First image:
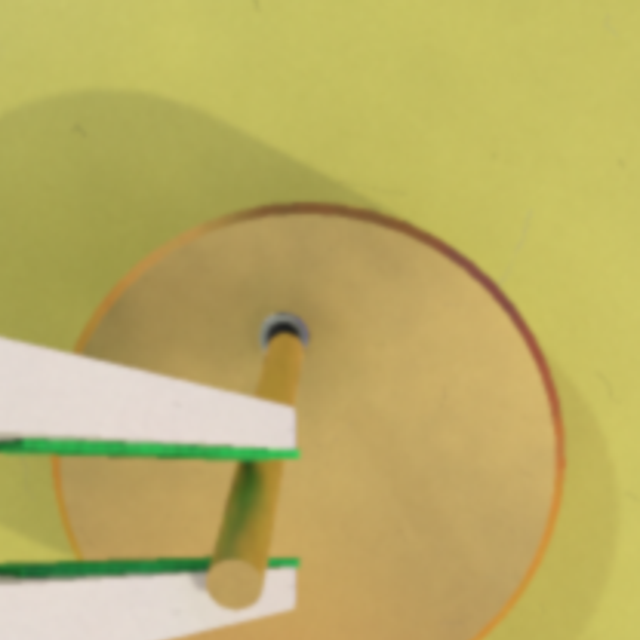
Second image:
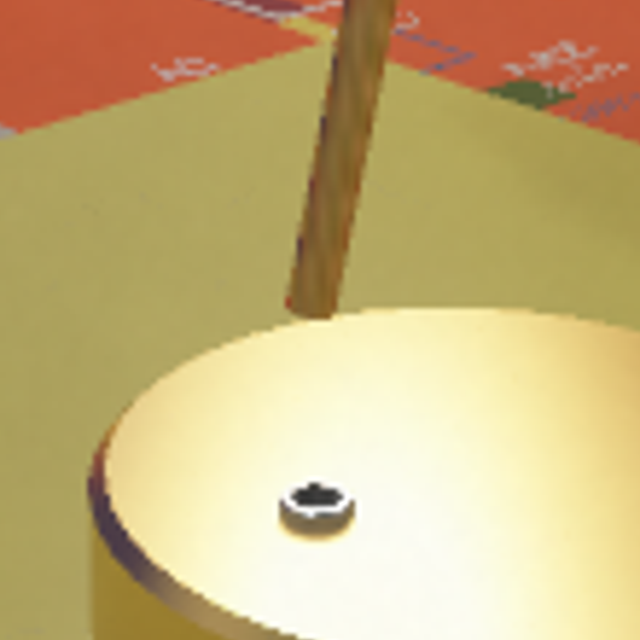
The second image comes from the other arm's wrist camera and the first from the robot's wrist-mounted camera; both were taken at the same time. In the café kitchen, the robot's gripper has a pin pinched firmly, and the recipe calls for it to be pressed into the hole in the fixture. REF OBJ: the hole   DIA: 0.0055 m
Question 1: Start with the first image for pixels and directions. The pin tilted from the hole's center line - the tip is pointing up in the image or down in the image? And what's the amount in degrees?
up, 10 degrees
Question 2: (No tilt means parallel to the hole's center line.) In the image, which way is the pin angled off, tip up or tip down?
Tip up
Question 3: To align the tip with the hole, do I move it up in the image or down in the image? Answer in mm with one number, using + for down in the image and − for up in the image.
0.4
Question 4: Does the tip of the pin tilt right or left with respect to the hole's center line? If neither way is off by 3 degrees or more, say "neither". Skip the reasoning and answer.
neither
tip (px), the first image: x=285, y=351
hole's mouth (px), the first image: x=282, y=337
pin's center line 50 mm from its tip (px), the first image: x=254, y=493
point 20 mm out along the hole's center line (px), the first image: x=272, y=353
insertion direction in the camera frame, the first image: [0.05, -0.25, 0.97]
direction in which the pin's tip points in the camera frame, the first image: [0.04, -0.42, 0.91]
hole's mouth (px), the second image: x=317, y=496
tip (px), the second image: x=310, y=310
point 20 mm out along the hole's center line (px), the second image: x=321, y=323
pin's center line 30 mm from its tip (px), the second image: x=365, y=26
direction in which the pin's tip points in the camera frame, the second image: [-0.19, 0.92, 0.35]
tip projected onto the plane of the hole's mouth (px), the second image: x=306, y=488
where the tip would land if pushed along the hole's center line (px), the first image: x=294, y=335
